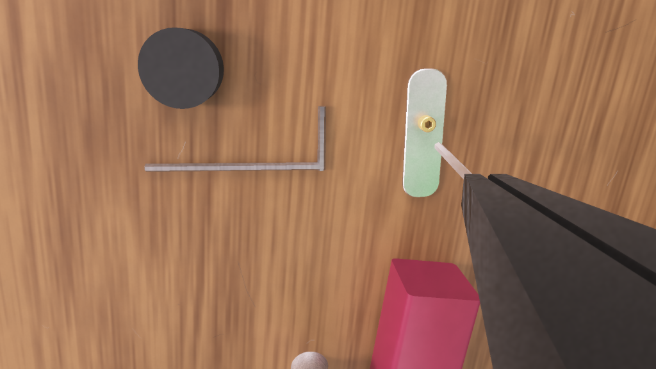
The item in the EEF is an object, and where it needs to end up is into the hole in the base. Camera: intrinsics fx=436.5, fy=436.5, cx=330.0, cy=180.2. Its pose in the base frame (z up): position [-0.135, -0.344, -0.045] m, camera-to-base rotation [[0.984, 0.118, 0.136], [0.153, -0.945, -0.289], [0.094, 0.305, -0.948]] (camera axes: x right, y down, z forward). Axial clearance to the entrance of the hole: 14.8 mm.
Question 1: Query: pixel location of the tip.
(438, 146)
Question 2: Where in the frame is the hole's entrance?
(428, 124)
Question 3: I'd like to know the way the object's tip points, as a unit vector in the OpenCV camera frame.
[0.00, -0.31, 0.95]
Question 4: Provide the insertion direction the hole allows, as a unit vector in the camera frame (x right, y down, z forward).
[-0.09, -0.31, 0.95]
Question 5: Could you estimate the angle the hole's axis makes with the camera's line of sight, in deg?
21
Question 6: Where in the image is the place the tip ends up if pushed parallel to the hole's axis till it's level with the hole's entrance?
(427, 138)
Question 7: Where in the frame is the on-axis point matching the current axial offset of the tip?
(439, 131)
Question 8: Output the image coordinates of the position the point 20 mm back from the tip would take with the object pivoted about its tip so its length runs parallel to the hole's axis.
(455, 158)
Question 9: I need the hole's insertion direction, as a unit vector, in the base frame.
[0.00, 0.00, -1.00]
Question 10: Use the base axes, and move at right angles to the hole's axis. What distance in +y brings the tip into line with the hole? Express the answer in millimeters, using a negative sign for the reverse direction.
6
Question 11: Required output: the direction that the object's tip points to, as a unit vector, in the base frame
[0.09, 0.02, -1.00]
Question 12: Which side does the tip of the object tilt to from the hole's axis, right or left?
right
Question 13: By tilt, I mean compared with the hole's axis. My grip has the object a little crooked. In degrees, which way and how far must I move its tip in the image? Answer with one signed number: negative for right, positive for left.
5°
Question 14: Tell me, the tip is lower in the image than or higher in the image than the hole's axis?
lower
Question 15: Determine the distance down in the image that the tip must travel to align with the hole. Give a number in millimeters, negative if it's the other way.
-6
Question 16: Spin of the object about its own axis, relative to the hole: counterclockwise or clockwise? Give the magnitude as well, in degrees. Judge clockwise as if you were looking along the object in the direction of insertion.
Unclear from this view: somewhere between 24° clockwise and 8° counterclockwise. I'd look again from closer, or from another side.
